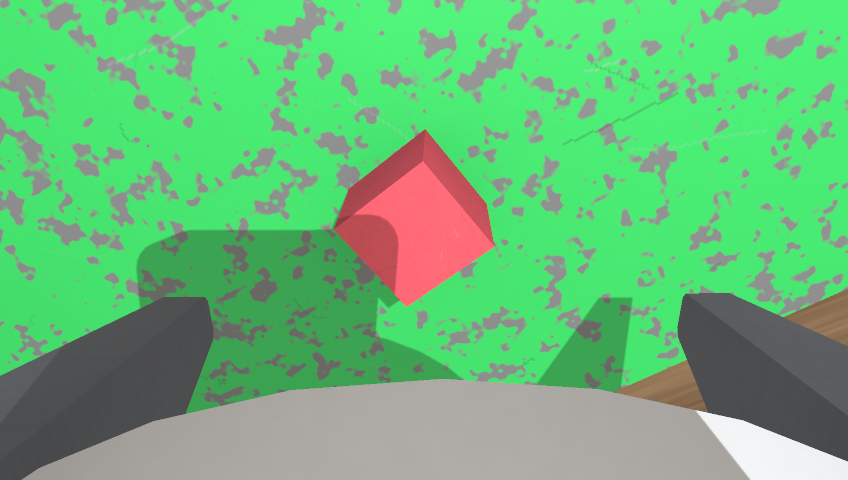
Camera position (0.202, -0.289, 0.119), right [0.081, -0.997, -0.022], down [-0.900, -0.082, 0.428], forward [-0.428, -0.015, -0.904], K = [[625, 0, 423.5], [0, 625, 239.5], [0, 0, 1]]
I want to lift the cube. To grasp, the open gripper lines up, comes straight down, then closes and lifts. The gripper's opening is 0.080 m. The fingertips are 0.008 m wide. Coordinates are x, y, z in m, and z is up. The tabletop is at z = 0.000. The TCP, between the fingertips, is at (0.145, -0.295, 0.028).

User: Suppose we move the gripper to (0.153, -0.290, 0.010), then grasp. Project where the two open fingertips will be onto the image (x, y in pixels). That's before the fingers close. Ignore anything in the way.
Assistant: (213, 225) and (631, 220)

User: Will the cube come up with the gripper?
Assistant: Yes

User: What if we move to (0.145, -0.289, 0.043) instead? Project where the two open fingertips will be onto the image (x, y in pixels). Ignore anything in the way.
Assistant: (138, 366) and (675, 364)
